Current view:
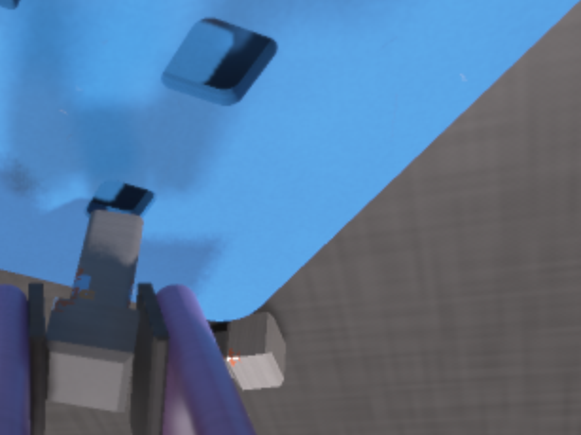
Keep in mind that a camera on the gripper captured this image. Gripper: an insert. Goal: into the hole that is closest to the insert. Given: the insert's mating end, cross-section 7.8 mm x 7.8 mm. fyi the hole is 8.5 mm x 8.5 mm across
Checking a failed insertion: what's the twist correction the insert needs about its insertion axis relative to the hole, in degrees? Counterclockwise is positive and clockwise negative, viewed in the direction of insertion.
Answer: -21°

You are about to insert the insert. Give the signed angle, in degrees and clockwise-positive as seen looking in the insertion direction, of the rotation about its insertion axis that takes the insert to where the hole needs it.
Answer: +21°

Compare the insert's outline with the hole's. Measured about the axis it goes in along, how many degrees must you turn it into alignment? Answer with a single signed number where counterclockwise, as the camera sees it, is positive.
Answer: -21 degrees

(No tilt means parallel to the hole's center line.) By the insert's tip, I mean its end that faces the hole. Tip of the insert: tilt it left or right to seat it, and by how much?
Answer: Left by 9°

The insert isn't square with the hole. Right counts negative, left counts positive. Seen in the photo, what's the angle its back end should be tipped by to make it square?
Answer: -9°

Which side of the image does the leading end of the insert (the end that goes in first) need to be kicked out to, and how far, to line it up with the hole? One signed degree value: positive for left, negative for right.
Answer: 9°

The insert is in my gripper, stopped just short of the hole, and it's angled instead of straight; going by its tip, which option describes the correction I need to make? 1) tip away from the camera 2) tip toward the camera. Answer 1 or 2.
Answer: 2

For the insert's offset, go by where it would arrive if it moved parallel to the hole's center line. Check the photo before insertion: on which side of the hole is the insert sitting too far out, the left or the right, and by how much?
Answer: The left, 0.9 mm

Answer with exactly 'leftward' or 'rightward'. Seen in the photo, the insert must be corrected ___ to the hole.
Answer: rightward

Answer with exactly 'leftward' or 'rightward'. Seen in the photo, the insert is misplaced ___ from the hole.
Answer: leftward

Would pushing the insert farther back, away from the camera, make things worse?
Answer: No

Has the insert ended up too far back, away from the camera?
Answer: No
